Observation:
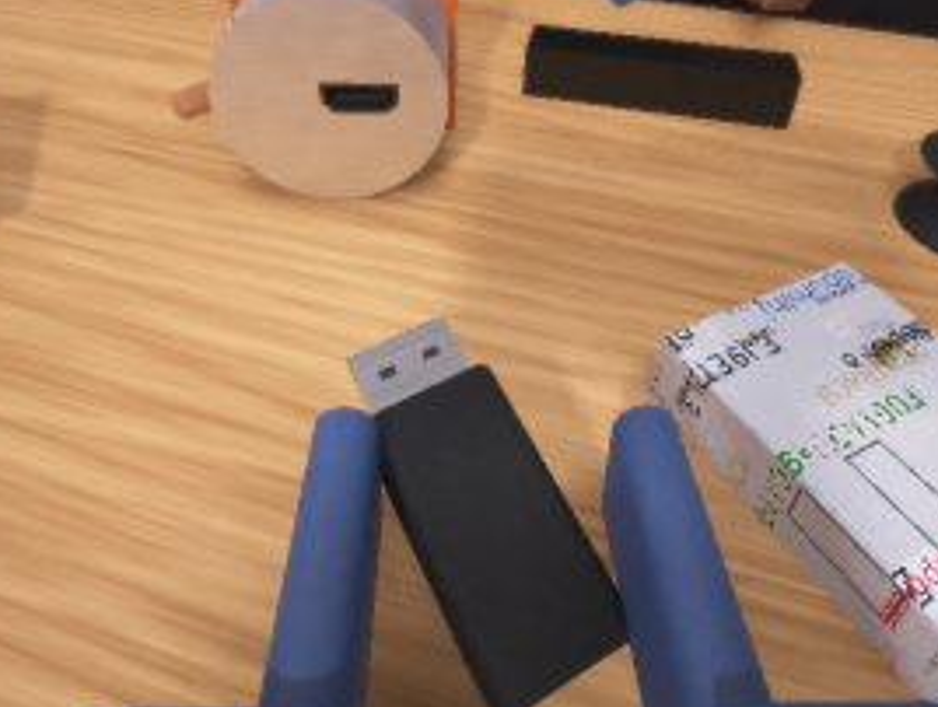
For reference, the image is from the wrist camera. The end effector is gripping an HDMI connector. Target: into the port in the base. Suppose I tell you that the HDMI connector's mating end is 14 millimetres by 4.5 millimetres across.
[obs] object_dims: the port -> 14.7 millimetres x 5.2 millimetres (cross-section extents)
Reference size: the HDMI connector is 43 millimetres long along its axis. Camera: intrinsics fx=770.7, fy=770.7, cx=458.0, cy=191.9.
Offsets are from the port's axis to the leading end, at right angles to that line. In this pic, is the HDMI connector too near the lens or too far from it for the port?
Too near
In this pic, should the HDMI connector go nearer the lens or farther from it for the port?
Farther
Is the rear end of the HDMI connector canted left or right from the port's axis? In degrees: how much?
right, 31 degrees
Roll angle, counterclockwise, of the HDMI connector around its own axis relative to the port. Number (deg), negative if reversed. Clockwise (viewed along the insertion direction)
1
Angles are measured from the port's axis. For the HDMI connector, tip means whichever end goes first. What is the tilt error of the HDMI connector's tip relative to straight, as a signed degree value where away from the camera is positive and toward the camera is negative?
-16°
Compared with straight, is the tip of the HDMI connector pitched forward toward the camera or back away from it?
The tip is pitched forward toward the camera.
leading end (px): [394, 342]
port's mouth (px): [359, 98]
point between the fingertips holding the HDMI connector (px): [493, 461]
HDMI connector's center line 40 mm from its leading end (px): [552, 647]
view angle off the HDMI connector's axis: 69 degrees
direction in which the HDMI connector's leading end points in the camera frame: [-0.47, -0.75, 0.47]
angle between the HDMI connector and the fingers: 39 degrees
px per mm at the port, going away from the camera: 4.1
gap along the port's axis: 73.5 mm
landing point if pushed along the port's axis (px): [413, 80]
